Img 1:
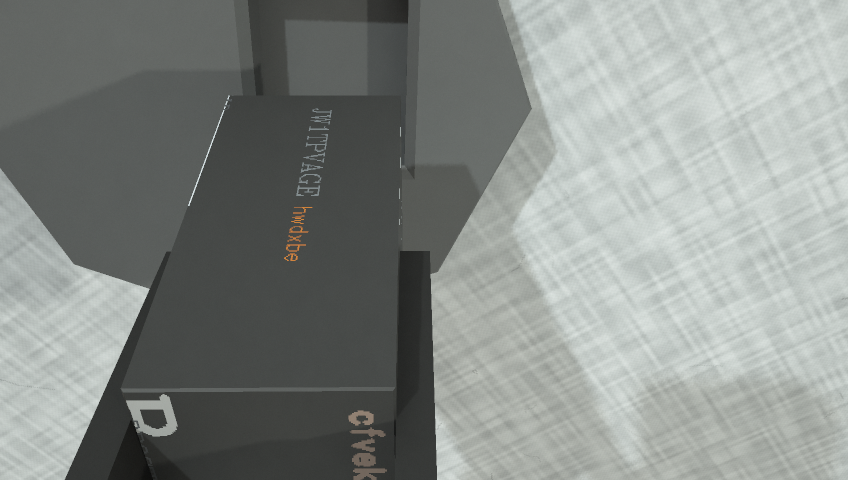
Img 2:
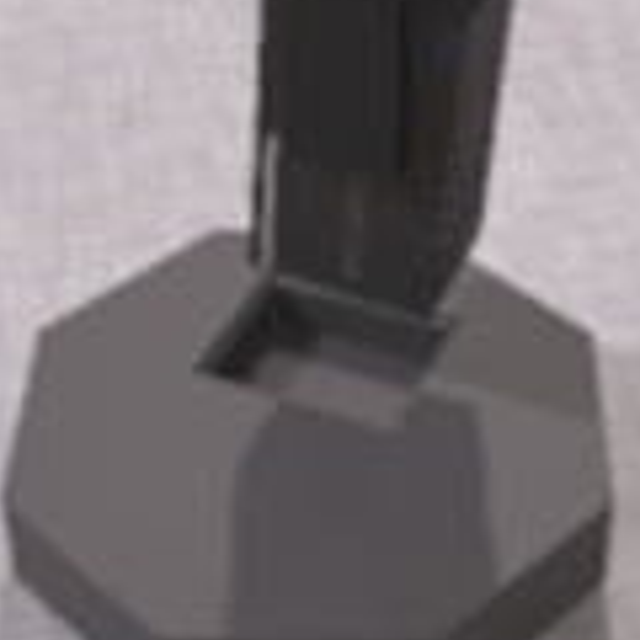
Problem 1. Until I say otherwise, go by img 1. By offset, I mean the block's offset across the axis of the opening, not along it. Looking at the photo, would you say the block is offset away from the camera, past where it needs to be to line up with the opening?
Yes
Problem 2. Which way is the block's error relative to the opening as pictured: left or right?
Right
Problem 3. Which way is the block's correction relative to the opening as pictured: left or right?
Left
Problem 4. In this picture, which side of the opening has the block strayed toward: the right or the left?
It has strayed toward the right.
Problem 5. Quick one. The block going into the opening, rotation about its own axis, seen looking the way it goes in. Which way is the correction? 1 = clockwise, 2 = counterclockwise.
1
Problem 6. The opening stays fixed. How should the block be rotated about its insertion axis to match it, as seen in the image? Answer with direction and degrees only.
clockwise 2 degrees
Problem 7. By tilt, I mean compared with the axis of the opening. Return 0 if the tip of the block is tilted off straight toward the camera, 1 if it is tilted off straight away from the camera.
0
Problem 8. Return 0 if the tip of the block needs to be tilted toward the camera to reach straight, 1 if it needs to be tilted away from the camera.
1
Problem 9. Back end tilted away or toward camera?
away
